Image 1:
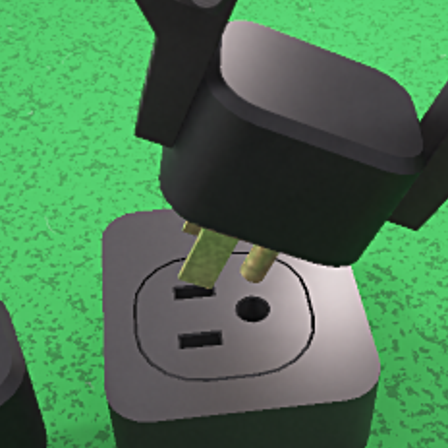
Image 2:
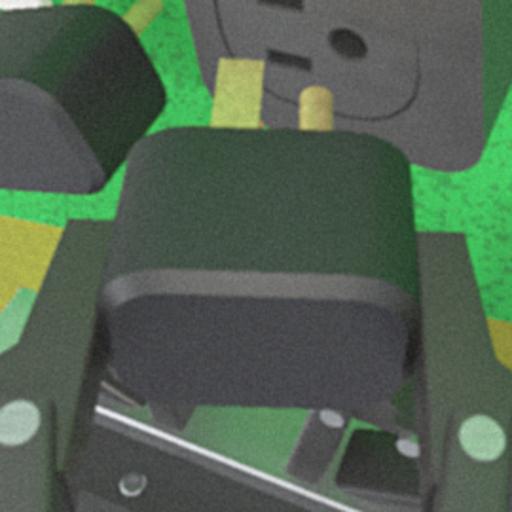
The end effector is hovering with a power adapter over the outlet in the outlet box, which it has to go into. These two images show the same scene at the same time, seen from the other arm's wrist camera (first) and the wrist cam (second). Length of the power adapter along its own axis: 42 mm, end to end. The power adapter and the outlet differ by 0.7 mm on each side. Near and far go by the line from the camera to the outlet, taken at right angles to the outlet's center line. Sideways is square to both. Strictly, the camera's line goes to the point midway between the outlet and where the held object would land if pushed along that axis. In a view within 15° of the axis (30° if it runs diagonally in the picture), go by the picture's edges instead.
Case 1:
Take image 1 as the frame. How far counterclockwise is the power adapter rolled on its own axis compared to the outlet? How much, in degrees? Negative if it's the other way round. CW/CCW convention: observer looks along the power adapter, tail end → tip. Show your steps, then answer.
Across its tip, its midline runs from x=180, y=253 to x=262, y=278
Matched to the outlet, that would run from x=180, y=258 to x=261, y=273
So it's rolled about 8° clockwise
=> -8

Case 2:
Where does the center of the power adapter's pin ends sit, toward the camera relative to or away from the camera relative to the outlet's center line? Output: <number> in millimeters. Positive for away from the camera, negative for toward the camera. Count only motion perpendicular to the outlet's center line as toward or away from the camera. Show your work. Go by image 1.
Image 1: tip at x=221, y=266, outlet at x=223, y=312
Image 2: tip at x=277, y=93, outlet at x=313, y=38
Let g be the gap along the axis, d the offset away from image 1's camera, and s the offset to the right in image 1
s ≈ 0.1 mm
In image 1 it looks 8.5 mm out along the axis: 0.66 g + 0.75 d = 8.5
In image 2 it looks 9.9 mm out along the axis: 0.75 g - 0.6 d - 0.29 s = 9.9
Solving: g = 13.1 mm, d = -0.2 mm
=> -0.2

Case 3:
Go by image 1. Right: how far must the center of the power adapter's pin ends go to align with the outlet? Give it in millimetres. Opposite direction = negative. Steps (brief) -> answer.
Tip at x=221, y=266, outlet at x=223, y=312
Gap along the axis ≈ 13.1 mm
Pushed straight in, it lands at x=223, y=312
Its miss has a component of 0.4 px right
Scale that way ≈ 5.07 px/mm
Offset = 0.4 / 5.07 = 0.1 mm
=> -0.1

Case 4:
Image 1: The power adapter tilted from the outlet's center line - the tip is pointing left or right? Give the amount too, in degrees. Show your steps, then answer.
Tip at x=221, y=266
30 mm back along its center line: x=289, y=145
If it were straight, that would be at x=217, y=135
The difference has a component of 73.0 px right
At about 6.16 px/mm, that's 73.0 / 6.16 = 11.9 mm
Its tail end leans asin(11.9 / 30) = 23° that way, so its tip points left
=> left, 23 degrees
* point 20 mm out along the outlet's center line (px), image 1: x=220, y=238
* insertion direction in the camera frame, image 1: [0.03, 0.70, 0.71]
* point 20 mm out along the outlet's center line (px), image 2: x=255, y=125
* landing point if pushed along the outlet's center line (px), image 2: x=313, y=38

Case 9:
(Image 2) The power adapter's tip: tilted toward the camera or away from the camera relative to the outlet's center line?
away

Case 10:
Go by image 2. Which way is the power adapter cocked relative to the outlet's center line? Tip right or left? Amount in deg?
left, 21 degrees

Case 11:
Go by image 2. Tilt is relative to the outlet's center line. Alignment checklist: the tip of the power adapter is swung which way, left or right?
left
